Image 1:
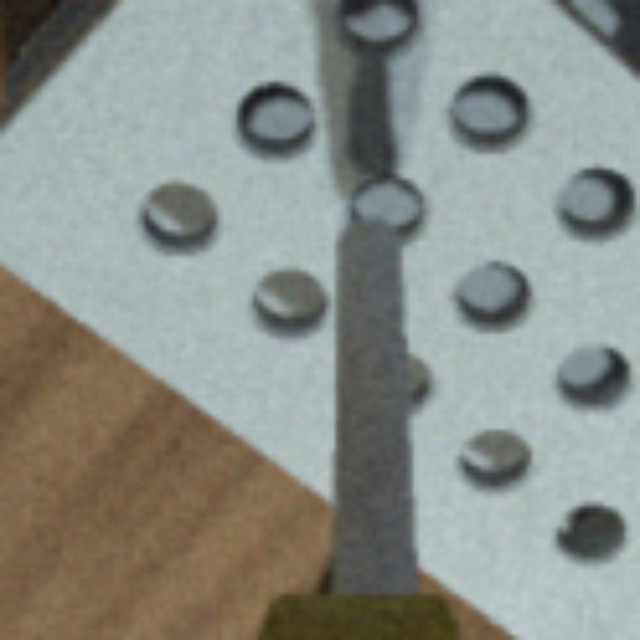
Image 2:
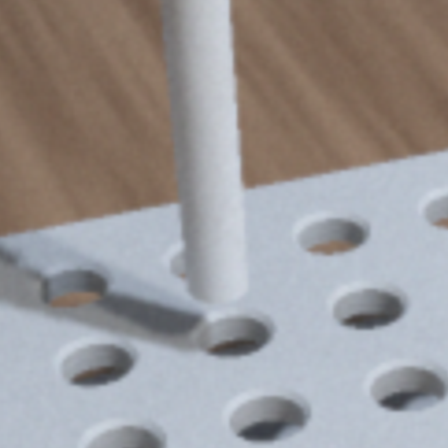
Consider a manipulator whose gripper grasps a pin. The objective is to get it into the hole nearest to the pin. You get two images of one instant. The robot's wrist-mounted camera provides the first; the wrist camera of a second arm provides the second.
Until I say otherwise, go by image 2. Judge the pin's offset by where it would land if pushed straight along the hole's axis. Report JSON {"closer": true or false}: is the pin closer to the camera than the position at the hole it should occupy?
{"closer": true}
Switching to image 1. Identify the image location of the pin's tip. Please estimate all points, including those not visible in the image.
[369, 245]
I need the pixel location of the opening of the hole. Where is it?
[387, 211]
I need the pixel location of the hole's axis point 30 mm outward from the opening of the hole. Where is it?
[385, 369]
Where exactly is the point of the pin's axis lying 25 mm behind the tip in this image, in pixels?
[371, 386]
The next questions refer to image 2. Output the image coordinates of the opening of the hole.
[233, 332]
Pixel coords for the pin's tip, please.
[217, 285]
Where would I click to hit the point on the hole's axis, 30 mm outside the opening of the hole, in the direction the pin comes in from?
[207, 89]
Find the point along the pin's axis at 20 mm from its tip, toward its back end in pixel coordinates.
[204, 120]
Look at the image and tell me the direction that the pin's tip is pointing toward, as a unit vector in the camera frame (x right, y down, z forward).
[0.04, 0.77, 0.64]
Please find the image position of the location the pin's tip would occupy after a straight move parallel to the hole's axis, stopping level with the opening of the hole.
[223, 340]
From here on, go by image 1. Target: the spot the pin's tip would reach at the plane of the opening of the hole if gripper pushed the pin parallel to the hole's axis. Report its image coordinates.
[370, 211]
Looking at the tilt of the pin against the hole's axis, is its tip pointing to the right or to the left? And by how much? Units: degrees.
1° left
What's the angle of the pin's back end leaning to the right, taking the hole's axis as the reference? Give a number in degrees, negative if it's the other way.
1
